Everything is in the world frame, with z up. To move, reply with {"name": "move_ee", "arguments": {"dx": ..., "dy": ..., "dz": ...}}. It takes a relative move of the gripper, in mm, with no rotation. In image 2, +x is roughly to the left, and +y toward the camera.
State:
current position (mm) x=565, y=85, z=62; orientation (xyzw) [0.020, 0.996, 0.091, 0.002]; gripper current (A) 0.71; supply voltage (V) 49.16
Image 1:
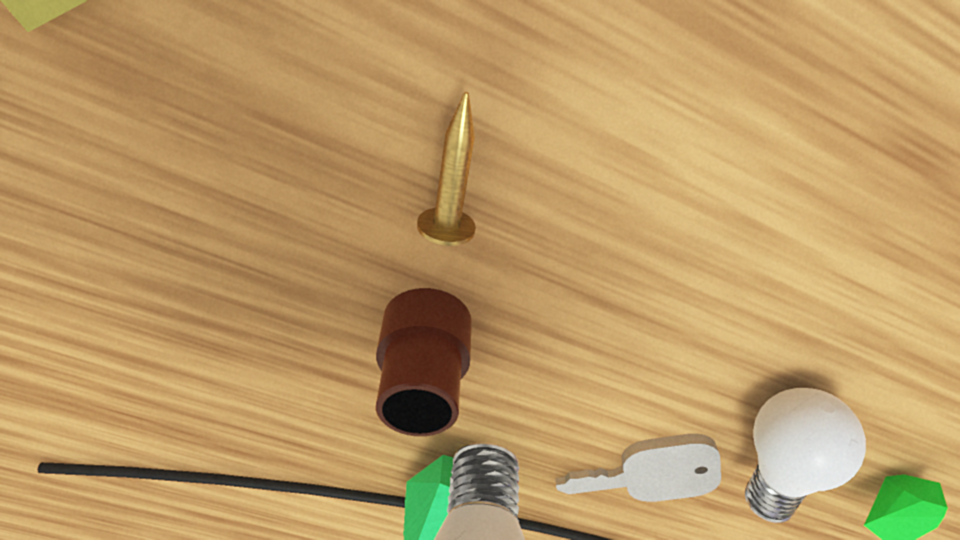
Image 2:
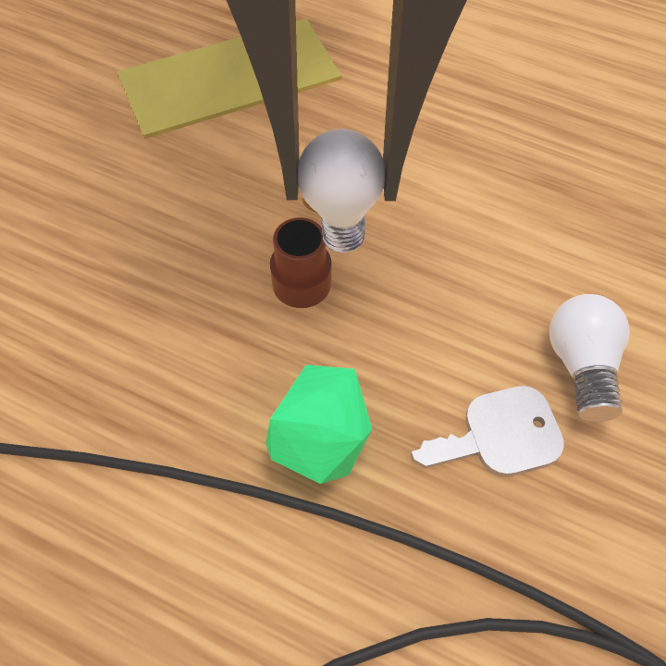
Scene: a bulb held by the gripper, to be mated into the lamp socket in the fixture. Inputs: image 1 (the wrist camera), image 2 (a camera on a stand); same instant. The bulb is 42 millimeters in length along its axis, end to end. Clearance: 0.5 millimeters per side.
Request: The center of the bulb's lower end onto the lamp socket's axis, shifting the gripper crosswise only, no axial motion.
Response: {"name": "move_ee", "arguments": {"dx": 15, "dy": -6, "dz": 0}}
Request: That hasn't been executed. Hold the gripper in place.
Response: {"name": "move_ee", "arguments": {"dx": 0, "dy": 0, "dz": 0}}
